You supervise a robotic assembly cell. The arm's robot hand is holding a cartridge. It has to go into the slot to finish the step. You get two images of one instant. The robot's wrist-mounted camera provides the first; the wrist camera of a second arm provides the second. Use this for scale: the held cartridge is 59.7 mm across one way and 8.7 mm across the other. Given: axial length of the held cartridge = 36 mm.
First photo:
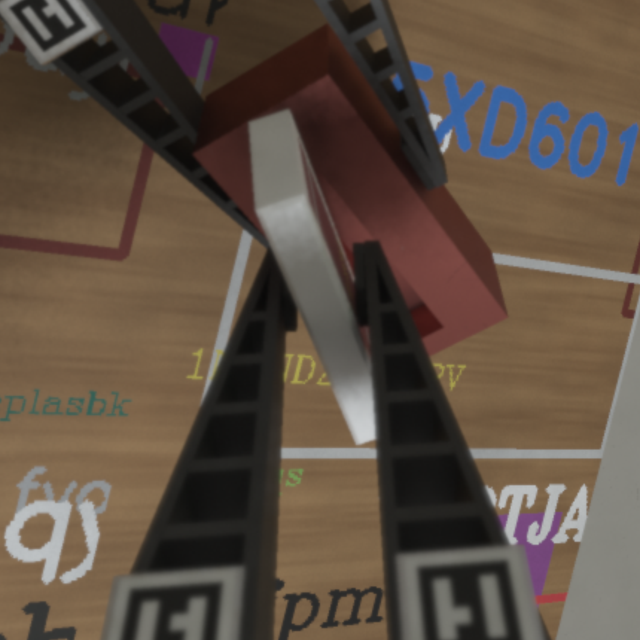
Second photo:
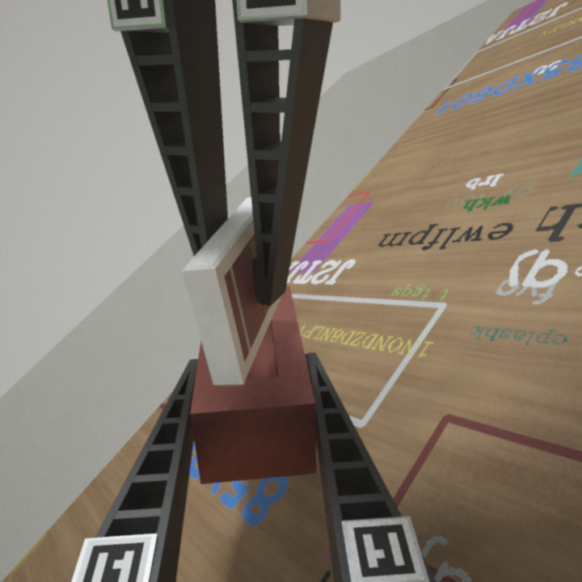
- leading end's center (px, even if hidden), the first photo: (313,227)
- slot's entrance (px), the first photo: (361,258)
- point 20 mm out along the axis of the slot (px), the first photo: (364,314)
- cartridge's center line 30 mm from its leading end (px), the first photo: (329,312)
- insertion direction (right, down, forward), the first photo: [-0.06, -0.50, 0.86]
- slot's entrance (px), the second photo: (257,330)
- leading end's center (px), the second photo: (255,330)
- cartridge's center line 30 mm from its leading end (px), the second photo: (236,244)
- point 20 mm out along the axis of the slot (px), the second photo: (254,281)
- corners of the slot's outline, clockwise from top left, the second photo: (242,295), (268,293), (278,376), (243,379)
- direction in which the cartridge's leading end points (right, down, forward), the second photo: [0.16, 0.89, 0.43]
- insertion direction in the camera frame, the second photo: [0.03, 0.91, 0.42]
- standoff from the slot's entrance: 12 mm
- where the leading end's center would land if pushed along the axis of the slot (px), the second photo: (257,361)
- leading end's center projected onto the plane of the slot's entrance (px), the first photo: (314,197)
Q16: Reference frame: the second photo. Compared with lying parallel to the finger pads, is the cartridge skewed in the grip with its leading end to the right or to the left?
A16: right
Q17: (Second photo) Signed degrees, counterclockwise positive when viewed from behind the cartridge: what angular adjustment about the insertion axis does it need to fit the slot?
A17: +16
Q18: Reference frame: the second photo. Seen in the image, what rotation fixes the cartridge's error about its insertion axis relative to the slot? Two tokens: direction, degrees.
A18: anticlockwise 16
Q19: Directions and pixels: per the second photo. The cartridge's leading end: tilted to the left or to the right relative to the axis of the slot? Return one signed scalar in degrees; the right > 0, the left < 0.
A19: 7
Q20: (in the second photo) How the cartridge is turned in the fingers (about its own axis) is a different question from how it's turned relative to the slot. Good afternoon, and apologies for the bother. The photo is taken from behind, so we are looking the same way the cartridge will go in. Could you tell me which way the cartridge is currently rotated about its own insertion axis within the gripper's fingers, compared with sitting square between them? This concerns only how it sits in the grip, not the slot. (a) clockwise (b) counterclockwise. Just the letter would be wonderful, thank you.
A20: b
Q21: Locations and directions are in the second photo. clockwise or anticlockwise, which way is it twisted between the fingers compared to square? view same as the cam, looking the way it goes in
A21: anticlockwise
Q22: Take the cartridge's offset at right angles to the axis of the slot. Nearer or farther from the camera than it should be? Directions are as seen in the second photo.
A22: nearer
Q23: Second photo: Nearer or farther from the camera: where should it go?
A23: farther
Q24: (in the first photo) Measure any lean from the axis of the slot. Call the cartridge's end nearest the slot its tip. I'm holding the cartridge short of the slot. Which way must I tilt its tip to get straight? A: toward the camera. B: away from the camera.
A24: A
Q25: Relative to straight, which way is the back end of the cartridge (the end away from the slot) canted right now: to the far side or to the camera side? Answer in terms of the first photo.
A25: Camera side
